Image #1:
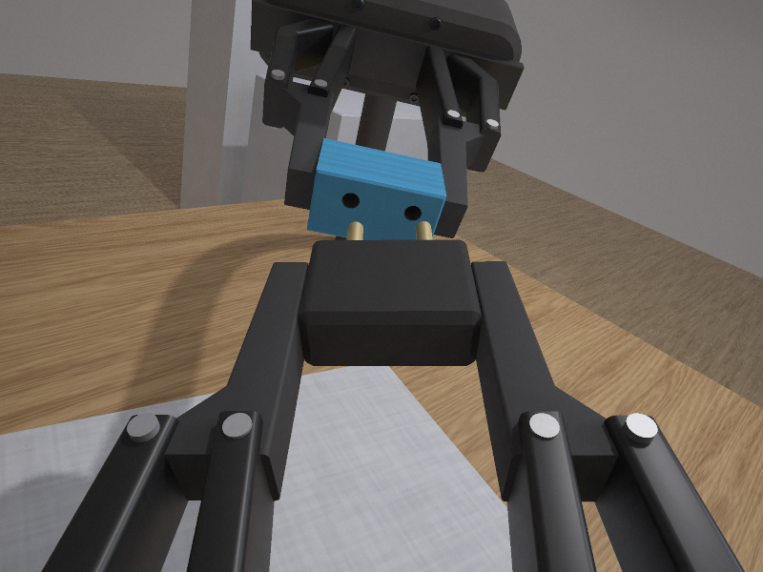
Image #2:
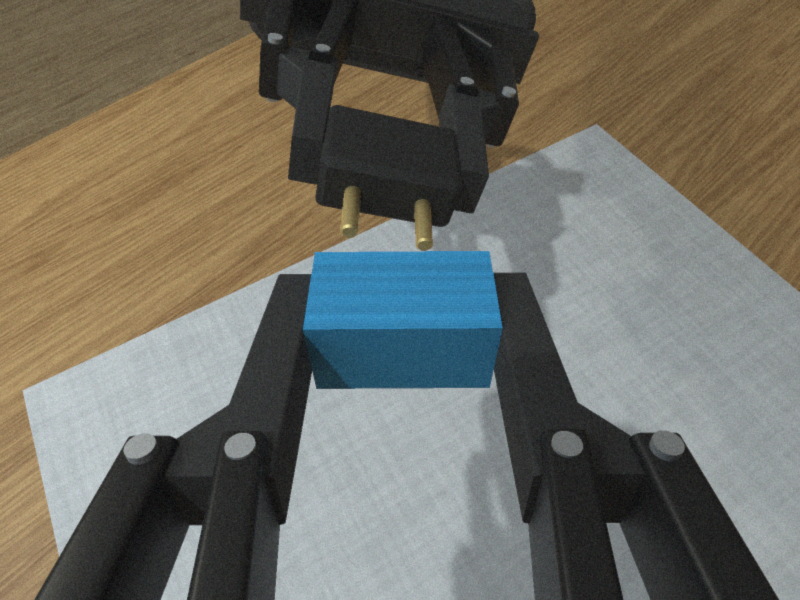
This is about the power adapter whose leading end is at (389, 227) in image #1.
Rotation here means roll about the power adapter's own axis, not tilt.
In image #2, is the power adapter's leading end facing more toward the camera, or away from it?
toward

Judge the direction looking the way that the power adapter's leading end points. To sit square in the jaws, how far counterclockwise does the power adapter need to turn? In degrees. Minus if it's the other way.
0

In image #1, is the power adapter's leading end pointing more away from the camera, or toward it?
away

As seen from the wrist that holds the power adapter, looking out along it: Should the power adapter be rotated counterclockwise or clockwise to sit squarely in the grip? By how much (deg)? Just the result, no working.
0°
